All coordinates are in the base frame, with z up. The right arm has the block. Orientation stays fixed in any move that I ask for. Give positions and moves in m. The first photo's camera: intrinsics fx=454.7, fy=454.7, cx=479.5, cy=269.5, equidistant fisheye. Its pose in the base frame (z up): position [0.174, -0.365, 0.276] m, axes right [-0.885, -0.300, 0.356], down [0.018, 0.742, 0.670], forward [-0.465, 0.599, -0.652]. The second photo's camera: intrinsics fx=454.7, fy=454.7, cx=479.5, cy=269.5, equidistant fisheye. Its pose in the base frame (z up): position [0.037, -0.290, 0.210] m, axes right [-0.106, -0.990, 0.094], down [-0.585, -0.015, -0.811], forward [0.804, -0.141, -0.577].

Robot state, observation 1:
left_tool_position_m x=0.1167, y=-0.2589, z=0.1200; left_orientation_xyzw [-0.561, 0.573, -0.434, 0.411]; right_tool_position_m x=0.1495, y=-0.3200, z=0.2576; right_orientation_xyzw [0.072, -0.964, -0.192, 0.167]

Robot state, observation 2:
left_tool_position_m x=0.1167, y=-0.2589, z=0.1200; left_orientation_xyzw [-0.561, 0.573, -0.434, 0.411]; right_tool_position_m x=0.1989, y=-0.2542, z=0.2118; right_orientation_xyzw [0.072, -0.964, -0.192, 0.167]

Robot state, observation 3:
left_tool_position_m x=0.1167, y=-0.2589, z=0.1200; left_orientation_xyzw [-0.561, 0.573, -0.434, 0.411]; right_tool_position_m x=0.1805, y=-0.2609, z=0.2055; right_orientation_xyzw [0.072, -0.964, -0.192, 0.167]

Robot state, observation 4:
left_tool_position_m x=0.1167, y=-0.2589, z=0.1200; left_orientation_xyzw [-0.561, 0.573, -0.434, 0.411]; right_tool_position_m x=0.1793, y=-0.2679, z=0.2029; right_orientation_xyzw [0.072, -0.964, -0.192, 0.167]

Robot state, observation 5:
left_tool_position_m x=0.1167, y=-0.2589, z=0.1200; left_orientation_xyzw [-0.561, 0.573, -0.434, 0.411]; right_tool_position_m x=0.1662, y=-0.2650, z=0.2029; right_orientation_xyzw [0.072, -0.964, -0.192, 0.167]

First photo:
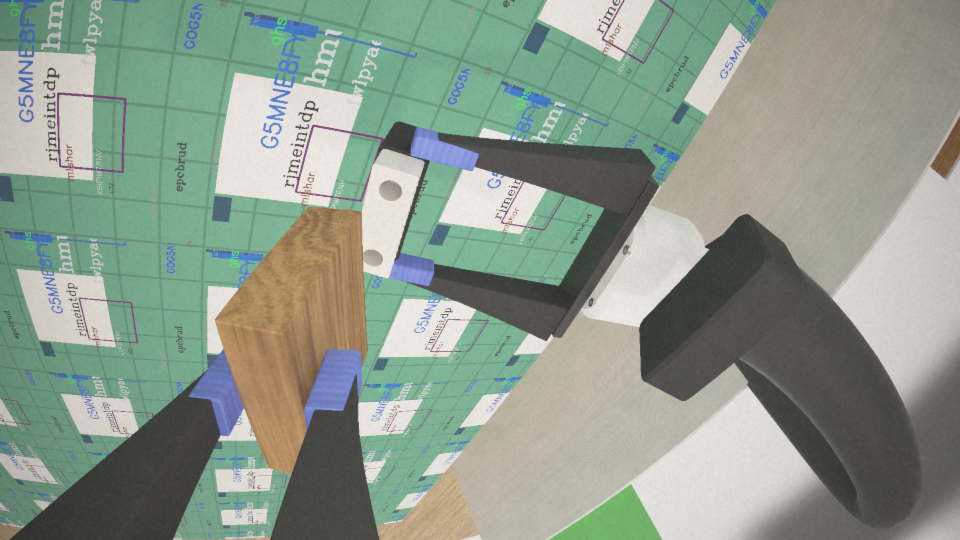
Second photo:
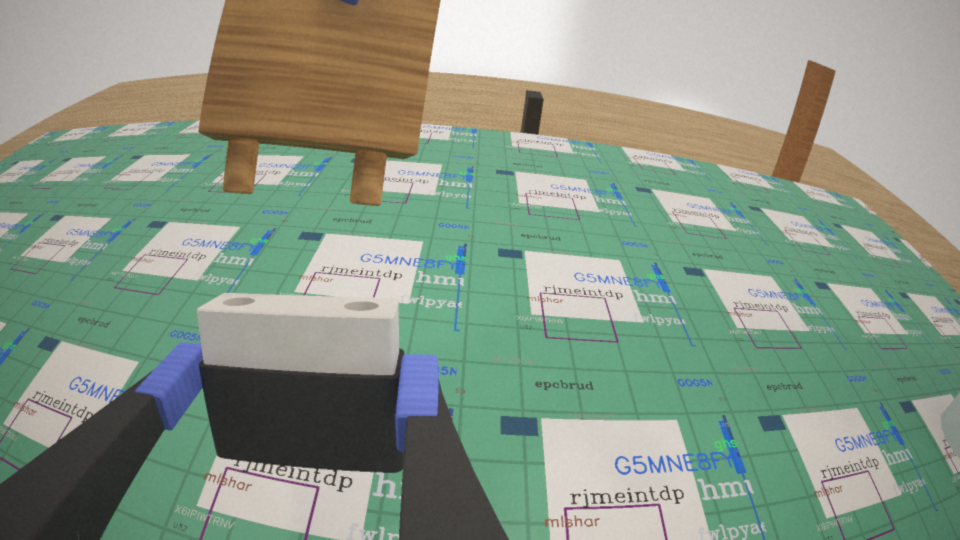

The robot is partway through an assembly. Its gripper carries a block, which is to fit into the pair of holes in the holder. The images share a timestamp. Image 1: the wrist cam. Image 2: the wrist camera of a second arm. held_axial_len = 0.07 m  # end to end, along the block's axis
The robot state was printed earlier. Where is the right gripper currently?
x=0.1662, y=-0.2650, z=0.2029

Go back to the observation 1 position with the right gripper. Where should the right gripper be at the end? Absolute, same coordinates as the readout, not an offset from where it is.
x=0.1495, y=-0.3200, z=0.2576

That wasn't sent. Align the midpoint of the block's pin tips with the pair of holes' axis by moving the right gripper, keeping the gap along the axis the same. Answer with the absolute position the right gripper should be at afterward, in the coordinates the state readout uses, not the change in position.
x=0.1621, y=-0.2646, z=0.2048
